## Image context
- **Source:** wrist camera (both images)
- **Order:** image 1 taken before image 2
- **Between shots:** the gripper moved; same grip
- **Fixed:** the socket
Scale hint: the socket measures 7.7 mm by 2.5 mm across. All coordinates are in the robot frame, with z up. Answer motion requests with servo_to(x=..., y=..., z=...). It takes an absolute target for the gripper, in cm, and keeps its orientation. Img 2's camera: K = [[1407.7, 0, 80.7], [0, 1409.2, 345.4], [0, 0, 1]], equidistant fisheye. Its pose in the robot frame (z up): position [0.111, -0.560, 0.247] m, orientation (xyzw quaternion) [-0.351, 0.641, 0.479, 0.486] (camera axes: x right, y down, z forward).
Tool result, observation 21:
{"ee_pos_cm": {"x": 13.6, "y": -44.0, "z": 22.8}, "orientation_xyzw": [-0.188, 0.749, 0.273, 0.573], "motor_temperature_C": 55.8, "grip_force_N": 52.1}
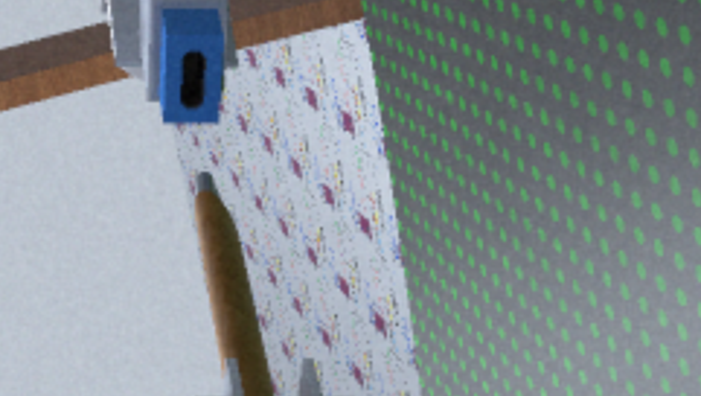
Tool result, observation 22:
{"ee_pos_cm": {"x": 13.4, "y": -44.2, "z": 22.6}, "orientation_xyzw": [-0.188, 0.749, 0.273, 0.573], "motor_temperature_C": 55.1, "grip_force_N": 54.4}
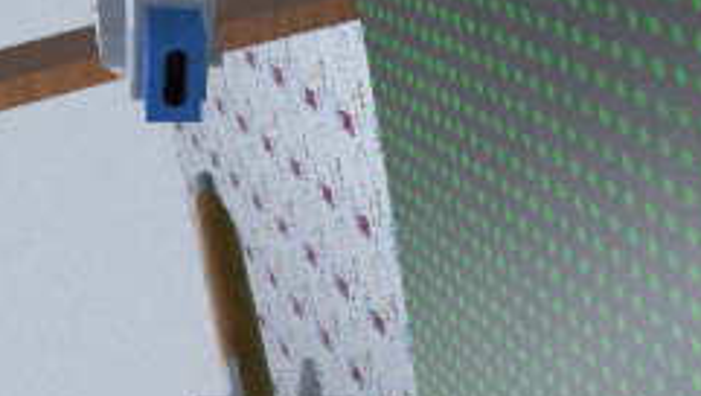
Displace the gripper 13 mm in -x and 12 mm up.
servo_to(x=12.1, y=-44.2, z=23.8)
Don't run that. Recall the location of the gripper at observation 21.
{"x": 13.6, "y": -44.0, "z": 22.8}
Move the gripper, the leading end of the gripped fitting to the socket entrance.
servo_to(x=15.5, y=-43.0, z=22.3)
